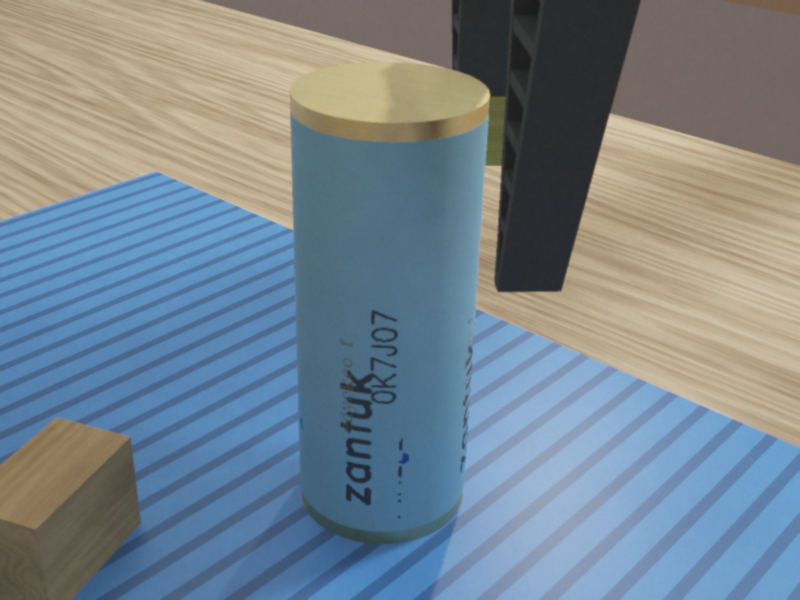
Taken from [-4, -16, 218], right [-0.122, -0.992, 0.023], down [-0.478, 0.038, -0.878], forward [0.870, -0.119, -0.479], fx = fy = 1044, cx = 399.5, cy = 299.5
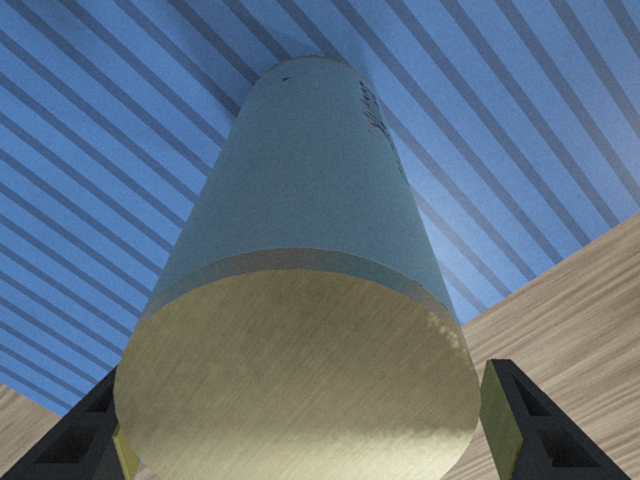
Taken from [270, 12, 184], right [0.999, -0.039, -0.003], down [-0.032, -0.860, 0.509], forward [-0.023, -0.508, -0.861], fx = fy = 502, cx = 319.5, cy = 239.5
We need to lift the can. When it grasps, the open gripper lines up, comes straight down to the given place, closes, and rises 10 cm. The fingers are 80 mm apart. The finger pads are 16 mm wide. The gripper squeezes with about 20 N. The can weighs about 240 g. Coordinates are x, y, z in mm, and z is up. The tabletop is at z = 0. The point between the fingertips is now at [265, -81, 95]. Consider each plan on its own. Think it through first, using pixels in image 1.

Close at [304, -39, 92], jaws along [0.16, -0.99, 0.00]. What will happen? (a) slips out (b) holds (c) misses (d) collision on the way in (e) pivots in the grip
Open fingertips: [216, 191] and [462, 170]
Their height above the table: 92 mm
Way in: clear.
Between the pads: nothing. They close 6 mm to the side of it.
Answer: c

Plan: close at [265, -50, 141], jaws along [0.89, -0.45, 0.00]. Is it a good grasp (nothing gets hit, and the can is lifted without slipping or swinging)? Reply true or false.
Open fingertips: [338, 105] and [444, 27]
Their height above the table: 141 mm
Way in: clear.
Between the pads: nothing. They close 7 mm short of it.
Answer: false

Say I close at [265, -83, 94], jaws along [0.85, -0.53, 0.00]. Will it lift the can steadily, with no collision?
Open fingertips: [453, 277] and [548, 175]
Their height above the table: 94 mm
Way in: clear.
The fingers overlap it by 40 mm from their tips.
They only catch its edge, so the first finger pushes it aside.
Answer: No

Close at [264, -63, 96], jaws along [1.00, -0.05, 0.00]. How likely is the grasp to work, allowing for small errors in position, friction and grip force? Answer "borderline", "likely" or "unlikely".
Open fingertips: [425, 166] and [456, 284]
Their height above the table: 96 mm
Way in: clear.
The fingers overlap it by 38 mm from their tips.
Width at the pads: 50 mm
Once gripped, the pads press on it about 15° from head-on.
Weight: about 240 g
Center of mass: [385, 310], 15 mm horizontally from the middle of where it's gripped
The pads can hold that.
Answer: likely

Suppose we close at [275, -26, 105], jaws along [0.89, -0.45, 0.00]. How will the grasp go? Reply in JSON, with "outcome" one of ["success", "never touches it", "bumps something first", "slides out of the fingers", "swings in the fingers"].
Open fingertips: [243, 232] and [360, 134]
Their height above the table: 105 mm
Way in: clear.
The fingers overlap it by 29 mm from their tips.
They meet a corner or a slope.
That's too steep for friction to hold.
Answer: {"outcome": "slides out of the fingers"}
